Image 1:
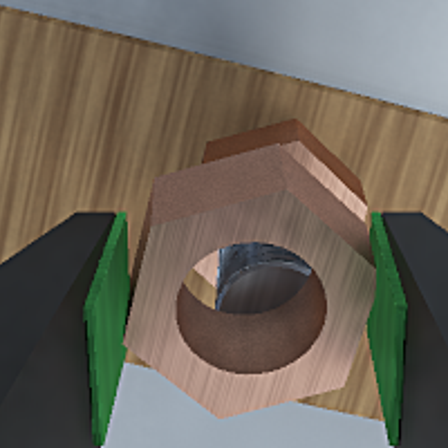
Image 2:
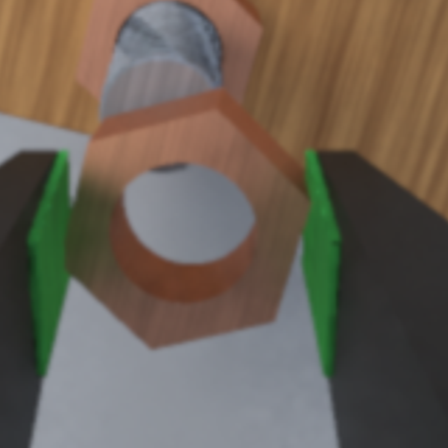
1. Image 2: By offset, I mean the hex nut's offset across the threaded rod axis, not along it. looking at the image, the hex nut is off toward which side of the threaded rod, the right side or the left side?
the right side

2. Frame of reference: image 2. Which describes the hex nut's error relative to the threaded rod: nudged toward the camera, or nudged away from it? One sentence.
It's nudged away from the camera.

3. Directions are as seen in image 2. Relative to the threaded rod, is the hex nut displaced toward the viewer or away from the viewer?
Away from the viewer

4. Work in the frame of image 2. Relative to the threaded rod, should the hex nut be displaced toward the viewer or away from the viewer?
Toward the viewer

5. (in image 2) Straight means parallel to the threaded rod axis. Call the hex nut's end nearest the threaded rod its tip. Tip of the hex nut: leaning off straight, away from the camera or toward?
Away

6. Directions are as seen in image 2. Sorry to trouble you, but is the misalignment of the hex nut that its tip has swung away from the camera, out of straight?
Yes

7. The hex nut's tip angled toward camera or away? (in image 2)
away

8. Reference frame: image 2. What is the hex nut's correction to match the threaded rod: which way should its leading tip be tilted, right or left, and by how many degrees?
Left, 4 degrees

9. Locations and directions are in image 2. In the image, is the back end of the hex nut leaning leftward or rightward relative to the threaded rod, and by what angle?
Leftward, 4°
